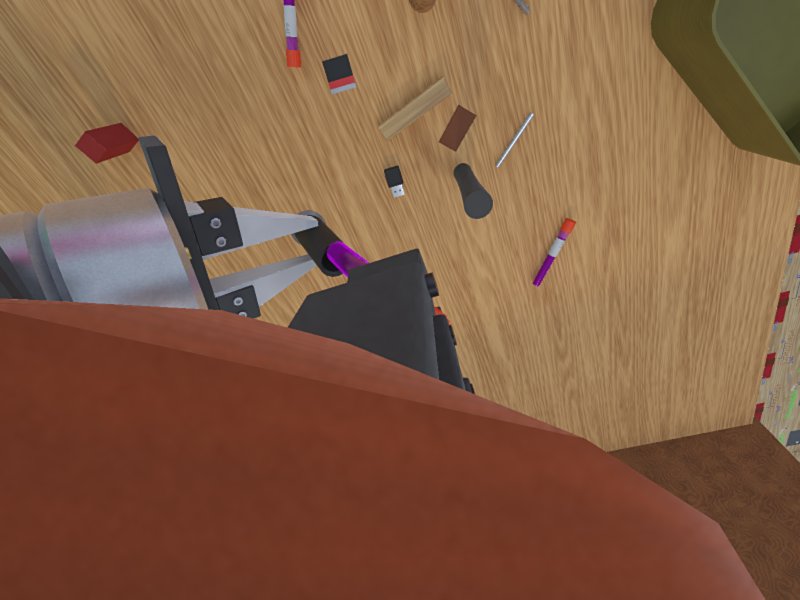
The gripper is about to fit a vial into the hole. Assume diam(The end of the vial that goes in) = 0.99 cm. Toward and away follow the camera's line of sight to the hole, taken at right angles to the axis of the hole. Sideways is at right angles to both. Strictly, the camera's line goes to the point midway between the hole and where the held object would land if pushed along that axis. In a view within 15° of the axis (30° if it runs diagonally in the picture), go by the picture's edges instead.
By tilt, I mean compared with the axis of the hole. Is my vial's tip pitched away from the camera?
Yes.

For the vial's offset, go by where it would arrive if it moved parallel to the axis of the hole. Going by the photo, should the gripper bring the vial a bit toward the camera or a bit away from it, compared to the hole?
A bit away from the camera, 4 mm.

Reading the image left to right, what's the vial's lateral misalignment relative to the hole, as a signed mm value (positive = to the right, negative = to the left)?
+3 mm

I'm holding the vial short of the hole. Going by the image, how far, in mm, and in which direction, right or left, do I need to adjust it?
3 mm, left
